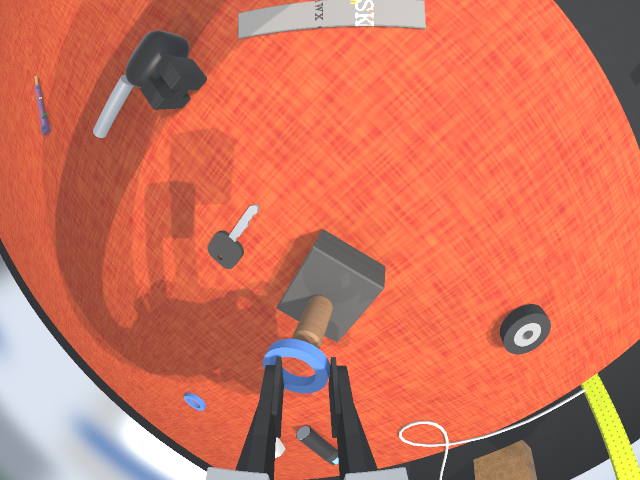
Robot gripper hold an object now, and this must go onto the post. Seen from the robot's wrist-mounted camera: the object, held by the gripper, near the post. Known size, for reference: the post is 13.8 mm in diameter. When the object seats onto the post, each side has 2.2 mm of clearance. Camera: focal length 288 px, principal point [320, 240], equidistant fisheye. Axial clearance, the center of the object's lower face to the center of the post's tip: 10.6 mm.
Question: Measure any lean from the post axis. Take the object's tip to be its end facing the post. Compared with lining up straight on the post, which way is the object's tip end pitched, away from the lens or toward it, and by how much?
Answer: Away from the lens, 2°
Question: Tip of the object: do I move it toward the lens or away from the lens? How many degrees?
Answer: Toward the lens, 2°
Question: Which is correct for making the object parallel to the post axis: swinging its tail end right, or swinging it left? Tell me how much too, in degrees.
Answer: right, 1°
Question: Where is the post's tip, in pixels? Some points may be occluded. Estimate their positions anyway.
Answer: [305, 343]
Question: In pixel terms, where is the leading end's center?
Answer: [298, 362]
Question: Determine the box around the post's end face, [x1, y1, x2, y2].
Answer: [293, 334, 317, 352]
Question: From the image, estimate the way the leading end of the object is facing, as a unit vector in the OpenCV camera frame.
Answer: [0.22, -0.36, 0.90]
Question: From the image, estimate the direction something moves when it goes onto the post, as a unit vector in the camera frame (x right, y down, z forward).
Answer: [0.22, -0.40, 0.89]
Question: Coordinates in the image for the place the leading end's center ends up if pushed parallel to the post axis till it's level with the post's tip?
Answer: [304, 346]
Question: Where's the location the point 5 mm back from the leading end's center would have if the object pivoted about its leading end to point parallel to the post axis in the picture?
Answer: [295, 371]
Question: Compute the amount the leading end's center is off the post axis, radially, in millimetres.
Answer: 2.0 mm
